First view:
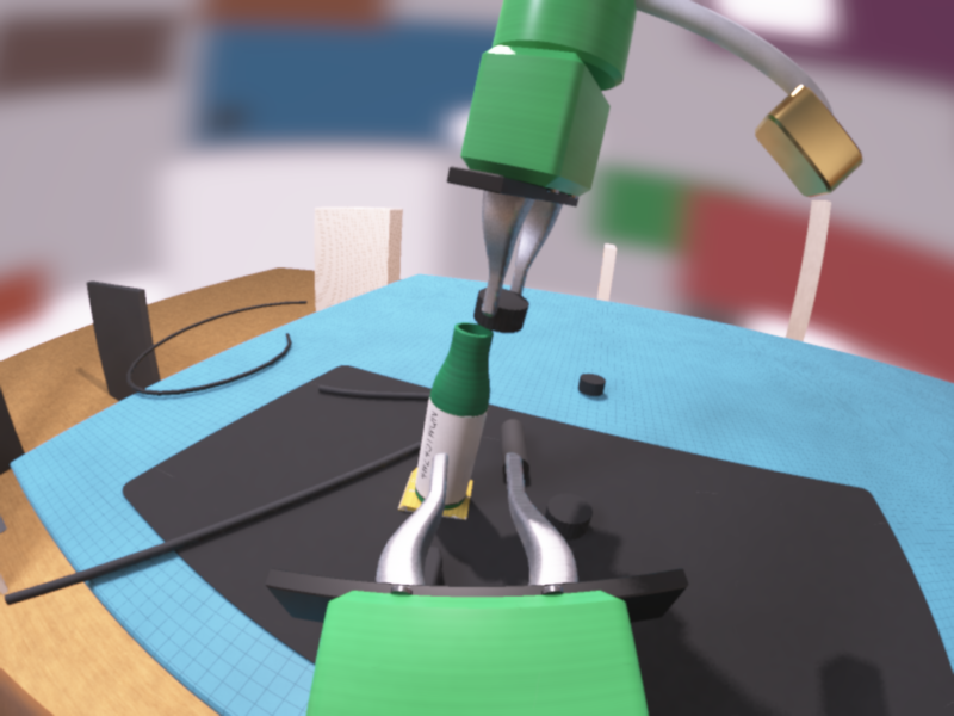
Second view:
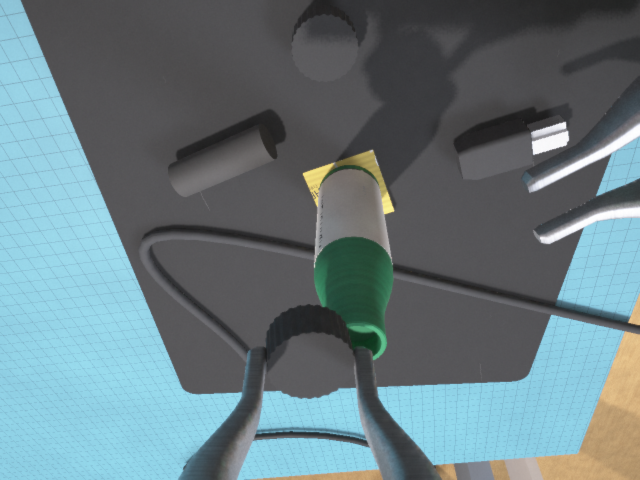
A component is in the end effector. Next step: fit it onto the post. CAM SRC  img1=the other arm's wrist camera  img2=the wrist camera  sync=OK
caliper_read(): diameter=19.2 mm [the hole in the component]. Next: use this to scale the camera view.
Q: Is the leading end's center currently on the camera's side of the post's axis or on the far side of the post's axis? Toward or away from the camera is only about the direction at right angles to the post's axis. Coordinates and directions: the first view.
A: far side

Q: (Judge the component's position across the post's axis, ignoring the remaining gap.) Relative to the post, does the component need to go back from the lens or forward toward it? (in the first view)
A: Forward toward the lens, 12.4 mm.

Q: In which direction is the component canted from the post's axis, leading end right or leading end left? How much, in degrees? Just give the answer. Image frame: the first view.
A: left, 1°

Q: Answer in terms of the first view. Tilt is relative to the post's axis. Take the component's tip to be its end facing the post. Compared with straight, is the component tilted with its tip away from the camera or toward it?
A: It's tilted with its tip away from the camera.
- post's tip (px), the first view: (474, 329)
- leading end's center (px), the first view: (498, 320)
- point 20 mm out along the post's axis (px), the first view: (483, 287)
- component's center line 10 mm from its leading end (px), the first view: (502, 302)
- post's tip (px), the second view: (356, 344)
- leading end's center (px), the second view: (307, 337)
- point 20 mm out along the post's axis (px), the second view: (359, 397)
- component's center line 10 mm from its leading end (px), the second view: (310, 361)
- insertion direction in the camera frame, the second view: [0.04, -0.54, 0.84]
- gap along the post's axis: 2.8 mm
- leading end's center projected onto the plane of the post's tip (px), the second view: (307, 331)
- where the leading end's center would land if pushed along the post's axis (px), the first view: (497, 326)
